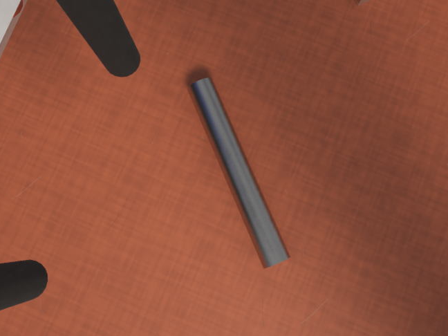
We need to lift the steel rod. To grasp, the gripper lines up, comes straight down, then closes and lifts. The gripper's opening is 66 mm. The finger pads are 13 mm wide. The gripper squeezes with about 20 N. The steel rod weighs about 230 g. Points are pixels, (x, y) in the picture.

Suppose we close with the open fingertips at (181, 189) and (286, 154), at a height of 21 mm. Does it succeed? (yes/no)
no
